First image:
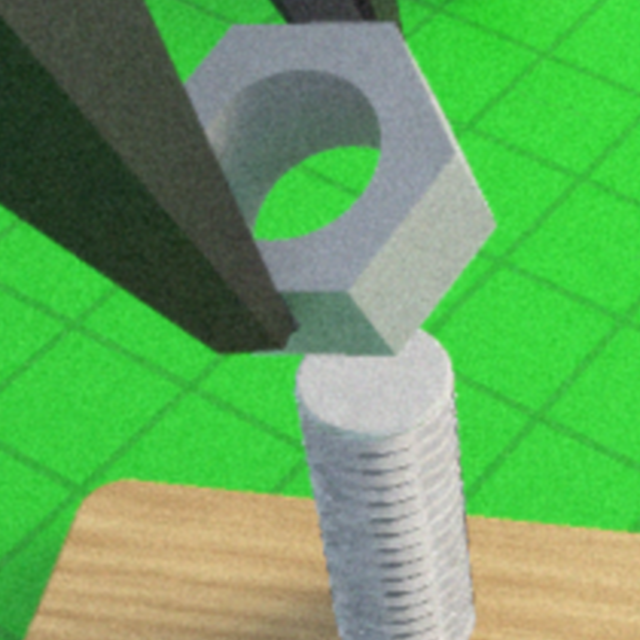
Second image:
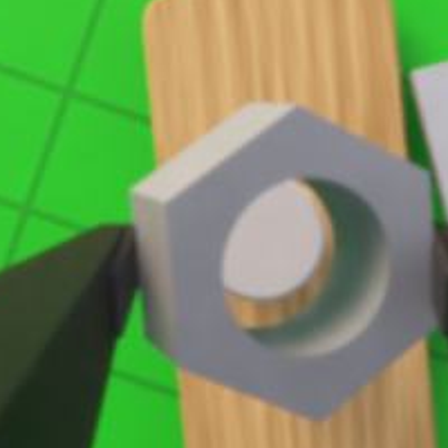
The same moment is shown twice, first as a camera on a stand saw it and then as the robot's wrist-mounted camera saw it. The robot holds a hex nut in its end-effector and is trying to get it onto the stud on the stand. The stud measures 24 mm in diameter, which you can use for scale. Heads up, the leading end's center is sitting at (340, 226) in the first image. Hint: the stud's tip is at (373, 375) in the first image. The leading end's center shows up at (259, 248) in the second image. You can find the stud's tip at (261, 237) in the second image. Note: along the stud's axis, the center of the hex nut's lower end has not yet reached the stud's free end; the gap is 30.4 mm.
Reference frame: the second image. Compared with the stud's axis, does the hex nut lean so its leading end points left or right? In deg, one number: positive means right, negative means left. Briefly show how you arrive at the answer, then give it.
Leading end at (259, 248)
20 mm back along its center line: (307, 267)
If it were straight, that would be at (256, 250)
The difference has a component of 51.7 px right
At about 7.36 px/mm, that's 51.7 / 7.36 = 7.0 mm
Its tail end leans asin(7.0 / 20) = 20° that way, so its leading end points left
So: -20
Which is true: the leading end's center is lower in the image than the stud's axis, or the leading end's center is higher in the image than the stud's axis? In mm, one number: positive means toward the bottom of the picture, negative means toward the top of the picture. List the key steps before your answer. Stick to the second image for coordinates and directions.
Leading end at (259, 248), stud at (261, 237)
Gap along the axis ≈ 30.4 mm
Pushed straight on, it lands at (263, 246)
Its miss has a component of 9.5 px toward the bottom of the picture
Scale that way ≈ 5.53 px/mm
Offset = 9.5 / 5.53 = 1.7 mm
So: 1.7
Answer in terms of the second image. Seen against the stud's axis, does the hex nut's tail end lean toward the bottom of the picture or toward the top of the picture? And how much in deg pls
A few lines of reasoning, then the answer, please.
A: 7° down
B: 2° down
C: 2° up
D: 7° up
Leading end at (259, 248)
20 mm back along its center line: (307, 267)
If it were straight, that would be at (256, 250)
The difference has a component of 17.3 px toward the bottom of the picture
At about 7.36 px/mm, that's 17.3 / 7.36 = 2.4 mm
Its tail end leans asin(2.4 / 20) = 7° that way, so its leading end points toward the top of the picture
So: A
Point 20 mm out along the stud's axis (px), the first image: (360, 279)
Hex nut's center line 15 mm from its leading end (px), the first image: (302, 173)
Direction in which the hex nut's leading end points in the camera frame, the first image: [0.17, 0.40, 0.90]
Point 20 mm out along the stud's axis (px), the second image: (258, 237)
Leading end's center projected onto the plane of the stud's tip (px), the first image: (361, 374)
